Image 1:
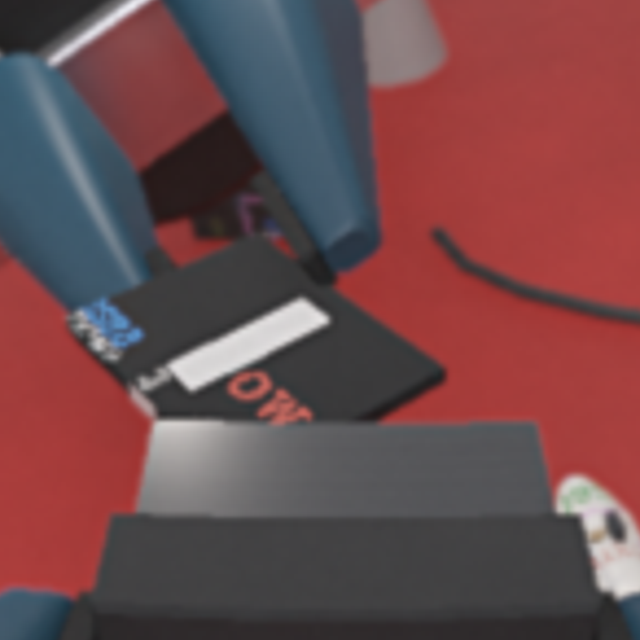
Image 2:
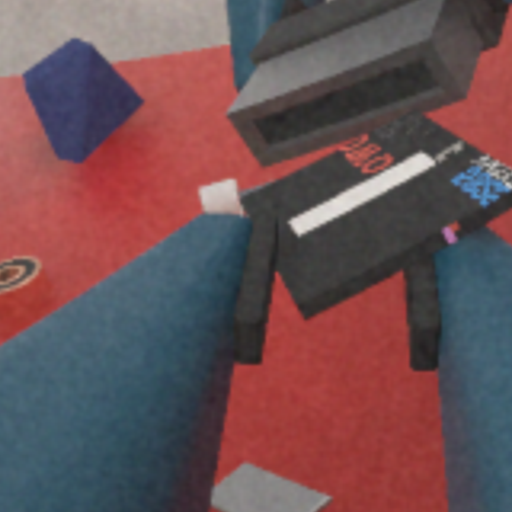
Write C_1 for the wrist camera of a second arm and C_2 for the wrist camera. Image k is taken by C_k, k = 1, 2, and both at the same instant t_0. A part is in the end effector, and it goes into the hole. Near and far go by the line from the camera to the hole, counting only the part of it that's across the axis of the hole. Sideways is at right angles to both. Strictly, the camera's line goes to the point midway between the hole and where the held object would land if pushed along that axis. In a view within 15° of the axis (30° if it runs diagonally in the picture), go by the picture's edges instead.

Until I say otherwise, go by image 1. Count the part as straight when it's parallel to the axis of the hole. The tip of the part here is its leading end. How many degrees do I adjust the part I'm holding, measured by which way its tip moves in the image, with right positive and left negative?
-37°
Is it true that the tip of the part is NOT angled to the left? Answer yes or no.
yes
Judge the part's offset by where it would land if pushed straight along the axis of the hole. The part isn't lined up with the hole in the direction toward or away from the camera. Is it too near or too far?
Too far
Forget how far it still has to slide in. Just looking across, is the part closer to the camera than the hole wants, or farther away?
farther away
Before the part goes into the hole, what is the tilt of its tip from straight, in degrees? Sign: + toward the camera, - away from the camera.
-3°
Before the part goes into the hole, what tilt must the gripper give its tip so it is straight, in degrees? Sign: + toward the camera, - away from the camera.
+3°
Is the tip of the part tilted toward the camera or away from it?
away
